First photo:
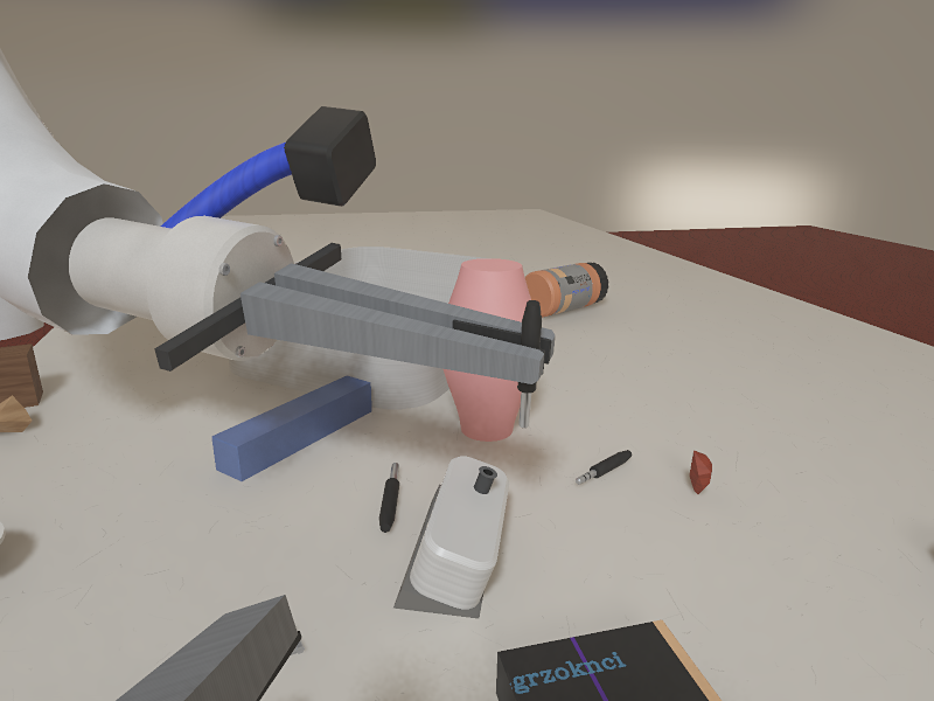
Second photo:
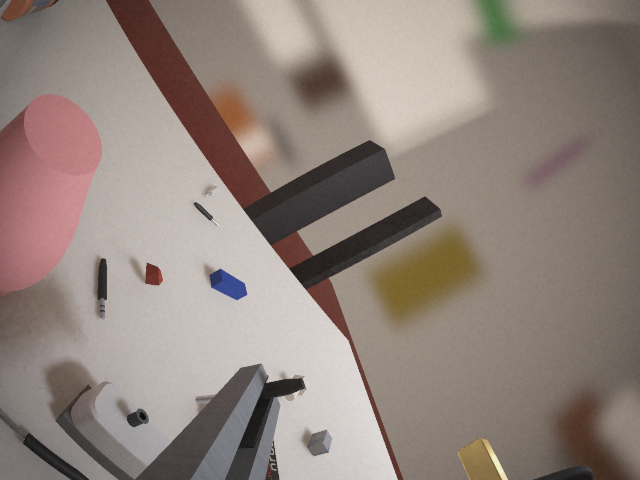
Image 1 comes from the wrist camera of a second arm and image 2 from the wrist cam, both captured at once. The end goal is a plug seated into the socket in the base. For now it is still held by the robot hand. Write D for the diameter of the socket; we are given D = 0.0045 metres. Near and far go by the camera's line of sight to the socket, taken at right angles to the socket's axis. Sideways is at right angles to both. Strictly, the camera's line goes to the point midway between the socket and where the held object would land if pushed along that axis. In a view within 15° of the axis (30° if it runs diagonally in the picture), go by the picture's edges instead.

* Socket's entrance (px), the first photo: [488, 472]
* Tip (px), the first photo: [523, 426]
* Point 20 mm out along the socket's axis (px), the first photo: [503, 432]
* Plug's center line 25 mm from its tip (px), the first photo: [527, 372]
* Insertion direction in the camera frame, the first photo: [-0.31, 0.88, 0.37]
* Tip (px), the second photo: [196, 400]
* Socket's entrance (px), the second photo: [142, 416]
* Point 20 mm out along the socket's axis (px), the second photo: [169, 403]
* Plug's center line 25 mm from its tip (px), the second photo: [241, 395]
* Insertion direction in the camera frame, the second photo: [-0.83, 0.51, -0.21]
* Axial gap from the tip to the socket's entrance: 29.9 mm
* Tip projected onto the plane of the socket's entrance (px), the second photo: [155, 419]
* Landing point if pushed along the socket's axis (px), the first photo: [498, 486]
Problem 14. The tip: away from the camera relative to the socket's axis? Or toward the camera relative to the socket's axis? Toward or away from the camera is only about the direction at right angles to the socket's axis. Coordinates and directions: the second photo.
Away
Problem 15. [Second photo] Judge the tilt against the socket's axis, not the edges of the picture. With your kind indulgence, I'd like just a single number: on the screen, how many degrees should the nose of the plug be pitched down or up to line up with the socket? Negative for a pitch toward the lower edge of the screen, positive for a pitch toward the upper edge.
-16°
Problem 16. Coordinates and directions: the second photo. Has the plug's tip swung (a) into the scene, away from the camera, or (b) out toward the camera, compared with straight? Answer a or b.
a
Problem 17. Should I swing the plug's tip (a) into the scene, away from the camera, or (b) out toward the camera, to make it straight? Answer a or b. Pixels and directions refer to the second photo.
b
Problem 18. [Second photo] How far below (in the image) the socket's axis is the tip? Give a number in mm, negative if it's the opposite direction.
4.4
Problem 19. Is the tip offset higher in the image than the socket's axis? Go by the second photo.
No
